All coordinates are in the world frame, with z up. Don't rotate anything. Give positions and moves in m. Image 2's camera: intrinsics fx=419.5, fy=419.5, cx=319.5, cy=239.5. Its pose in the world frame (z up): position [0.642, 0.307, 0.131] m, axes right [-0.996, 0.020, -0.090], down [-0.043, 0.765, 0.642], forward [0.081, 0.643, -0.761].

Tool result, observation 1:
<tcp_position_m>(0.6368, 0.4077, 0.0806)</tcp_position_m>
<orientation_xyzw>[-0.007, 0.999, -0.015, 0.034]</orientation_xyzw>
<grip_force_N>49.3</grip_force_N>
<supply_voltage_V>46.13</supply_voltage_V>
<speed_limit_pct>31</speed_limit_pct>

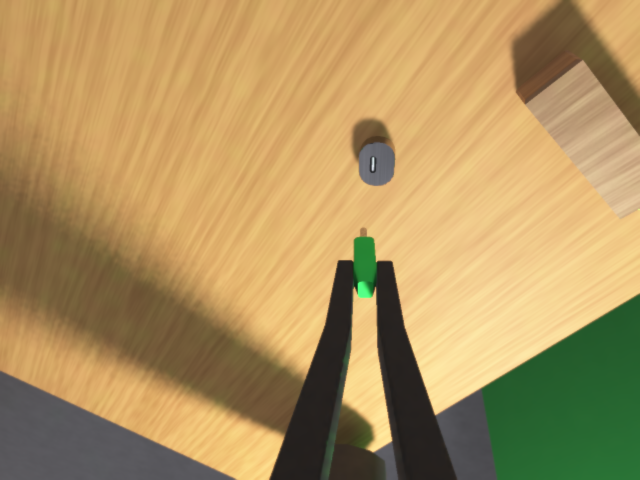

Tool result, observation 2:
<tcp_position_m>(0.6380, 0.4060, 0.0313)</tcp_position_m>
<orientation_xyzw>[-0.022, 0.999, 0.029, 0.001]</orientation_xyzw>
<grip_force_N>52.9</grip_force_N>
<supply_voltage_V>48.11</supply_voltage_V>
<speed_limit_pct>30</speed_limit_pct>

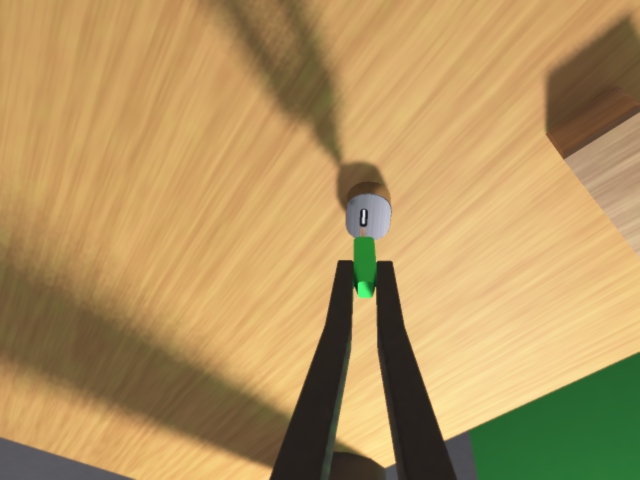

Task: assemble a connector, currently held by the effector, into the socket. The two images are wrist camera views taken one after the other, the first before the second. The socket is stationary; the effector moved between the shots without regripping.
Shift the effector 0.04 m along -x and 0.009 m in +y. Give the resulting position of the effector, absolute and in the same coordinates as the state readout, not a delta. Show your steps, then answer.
Now at (0.6380, 0.4060, 0.0313)
Move by (-0.0400, 0.0090, 0.0000)
x: 0.6380 - 0.0400 = 0.5980
y: 0.4060 + 0.0090 = 0.4150
z: 0.0313 + 0.0000 = 0.0313
Answer: (0.5980, 0.4150, 0.0313)

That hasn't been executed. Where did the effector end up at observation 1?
(0.6368, 0.4077, 0.0806)

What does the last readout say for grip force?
52.9 N

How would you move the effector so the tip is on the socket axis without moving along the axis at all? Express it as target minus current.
(0.0000, -0.0007, 0.0000)
